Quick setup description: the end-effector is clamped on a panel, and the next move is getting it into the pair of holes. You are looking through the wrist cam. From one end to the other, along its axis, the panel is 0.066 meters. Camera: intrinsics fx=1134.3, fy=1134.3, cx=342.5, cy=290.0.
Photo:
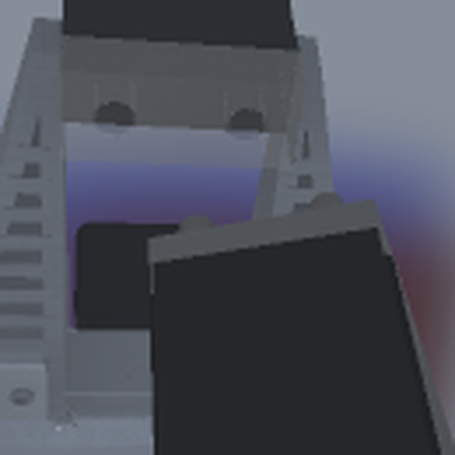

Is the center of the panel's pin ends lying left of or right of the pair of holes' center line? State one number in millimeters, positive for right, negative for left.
10.0

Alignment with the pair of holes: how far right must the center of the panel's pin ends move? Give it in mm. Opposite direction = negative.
-10.0

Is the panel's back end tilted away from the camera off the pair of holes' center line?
No

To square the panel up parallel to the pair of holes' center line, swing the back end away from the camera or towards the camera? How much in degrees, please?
9 degrees away

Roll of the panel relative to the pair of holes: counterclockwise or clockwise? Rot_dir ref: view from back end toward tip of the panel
Counterclockwise

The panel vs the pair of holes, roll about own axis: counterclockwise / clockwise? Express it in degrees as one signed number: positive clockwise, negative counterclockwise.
-14

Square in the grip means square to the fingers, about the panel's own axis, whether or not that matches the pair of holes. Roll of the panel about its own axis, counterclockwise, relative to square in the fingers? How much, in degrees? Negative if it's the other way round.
0

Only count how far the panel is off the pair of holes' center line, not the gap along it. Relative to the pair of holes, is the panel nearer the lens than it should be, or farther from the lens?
Farther

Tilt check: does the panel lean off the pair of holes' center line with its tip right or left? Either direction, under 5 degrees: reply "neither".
neither
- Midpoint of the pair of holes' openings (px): (181, 123)
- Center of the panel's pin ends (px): (261, 215)
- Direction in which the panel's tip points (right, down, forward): [-0.15, -0.59, 0.79]
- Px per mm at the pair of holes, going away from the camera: 5.7
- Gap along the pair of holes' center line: 11.3 mm
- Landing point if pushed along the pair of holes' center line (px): (255, 164)
